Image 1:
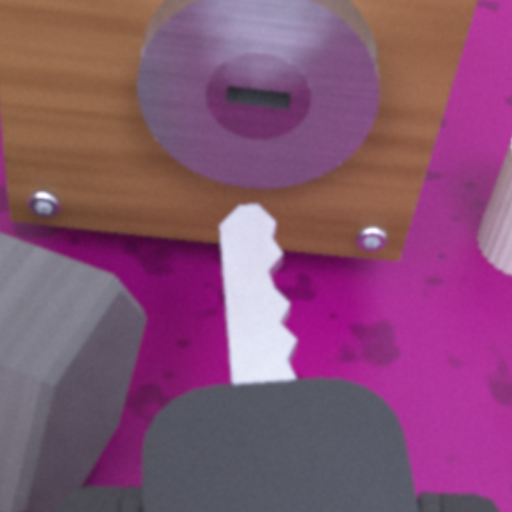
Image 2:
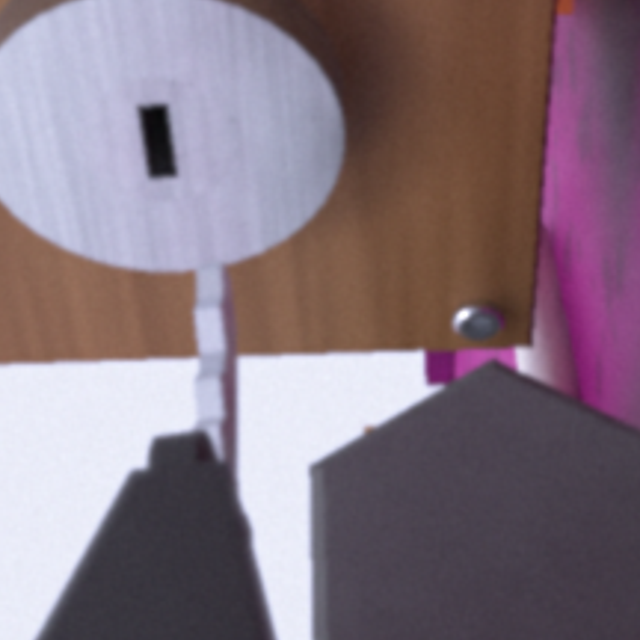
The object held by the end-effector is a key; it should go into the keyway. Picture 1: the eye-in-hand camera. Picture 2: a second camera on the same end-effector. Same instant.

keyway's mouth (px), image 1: [258, 97]
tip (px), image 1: [249, 210]
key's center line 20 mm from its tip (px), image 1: [263, 343]
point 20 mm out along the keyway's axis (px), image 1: [252, 205]
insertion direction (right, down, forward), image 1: [0.01, -0.76, 0.65]
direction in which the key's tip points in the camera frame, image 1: [-0.11, -0.79, 0.60]
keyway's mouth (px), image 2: [158, 141]
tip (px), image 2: [216, 273]
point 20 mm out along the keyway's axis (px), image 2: [143, 322]
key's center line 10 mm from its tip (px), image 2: [216, 360]
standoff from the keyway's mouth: 15 mm
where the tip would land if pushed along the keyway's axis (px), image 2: [222, 139]
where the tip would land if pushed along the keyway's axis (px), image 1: [253, 130]

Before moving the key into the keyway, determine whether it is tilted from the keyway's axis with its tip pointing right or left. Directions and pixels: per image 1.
left

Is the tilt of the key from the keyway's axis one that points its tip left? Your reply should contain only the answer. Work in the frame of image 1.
yes

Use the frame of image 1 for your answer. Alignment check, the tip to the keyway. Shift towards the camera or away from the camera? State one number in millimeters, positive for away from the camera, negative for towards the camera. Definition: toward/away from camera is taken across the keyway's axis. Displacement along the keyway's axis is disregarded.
-5

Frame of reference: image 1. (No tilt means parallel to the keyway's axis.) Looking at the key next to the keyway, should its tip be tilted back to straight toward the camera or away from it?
Its tip should be tilted back away from the camera.

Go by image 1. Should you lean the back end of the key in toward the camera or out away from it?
toward

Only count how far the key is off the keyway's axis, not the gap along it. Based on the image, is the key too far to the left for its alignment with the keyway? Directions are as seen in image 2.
No

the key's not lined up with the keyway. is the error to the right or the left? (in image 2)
to the right

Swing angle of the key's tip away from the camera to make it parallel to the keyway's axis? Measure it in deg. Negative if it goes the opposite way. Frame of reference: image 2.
-7.2

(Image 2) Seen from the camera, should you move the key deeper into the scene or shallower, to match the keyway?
Deeper

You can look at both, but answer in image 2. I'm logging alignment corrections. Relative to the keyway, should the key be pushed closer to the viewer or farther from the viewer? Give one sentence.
It should be pushed farther from the viewer.
